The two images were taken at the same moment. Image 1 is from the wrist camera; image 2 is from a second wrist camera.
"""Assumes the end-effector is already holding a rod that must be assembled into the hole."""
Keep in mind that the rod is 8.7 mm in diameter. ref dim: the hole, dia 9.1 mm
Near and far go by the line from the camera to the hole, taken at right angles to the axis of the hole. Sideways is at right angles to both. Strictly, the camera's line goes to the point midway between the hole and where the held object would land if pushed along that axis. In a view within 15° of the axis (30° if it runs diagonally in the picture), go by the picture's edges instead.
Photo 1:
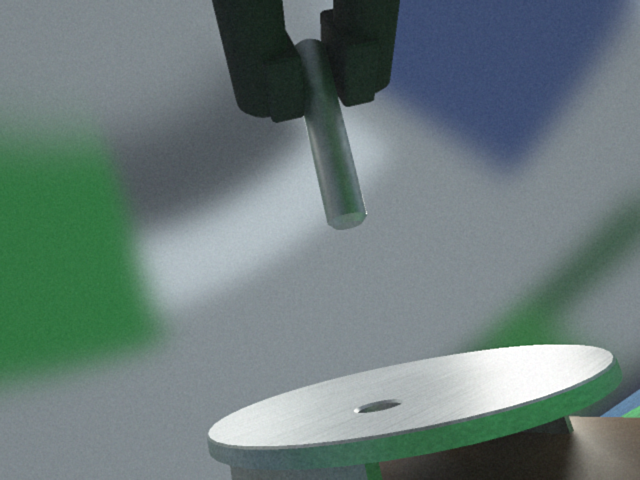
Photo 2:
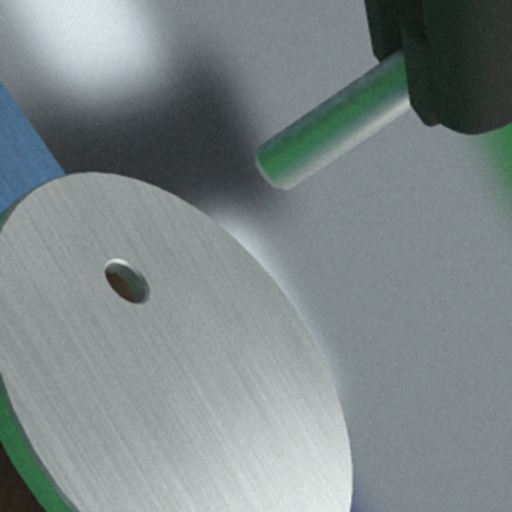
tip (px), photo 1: [348, 225]
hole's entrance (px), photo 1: [378, 405]
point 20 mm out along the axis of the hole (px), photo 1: [356, 307]
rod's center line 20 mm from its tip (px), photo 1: [328, 141]
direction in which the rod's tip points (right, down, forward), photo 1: [0.20, 0.95, -0.22]
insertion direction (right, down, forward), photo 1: [0.20, 0.94, -0.26]
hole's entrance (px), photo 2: [128, 281]
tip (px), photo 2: [267, 172]
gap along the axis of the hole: 36.7 mm
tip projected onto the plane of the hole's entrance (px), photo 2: [103, 275]
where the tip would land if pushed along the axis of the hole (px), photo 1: [392, 408]
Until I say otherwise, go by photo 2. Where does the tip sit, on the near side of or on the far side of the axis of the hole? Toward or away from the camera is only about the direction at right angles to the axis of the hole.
near side
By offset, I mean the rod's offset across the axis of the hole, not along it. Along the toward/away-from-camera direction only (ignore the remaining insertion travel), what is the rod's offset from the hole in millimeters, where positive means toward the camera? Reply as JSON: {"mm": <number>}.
{"mm": 4.3}
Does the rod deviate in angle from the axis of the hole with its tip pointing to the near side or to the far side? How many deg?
1° to the far side
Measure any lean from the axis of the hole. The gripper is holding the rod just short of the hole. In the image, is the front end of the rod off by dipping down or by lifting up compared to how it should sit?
down
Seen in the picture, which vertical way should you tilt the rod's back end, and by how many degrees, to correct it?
Down, 2°
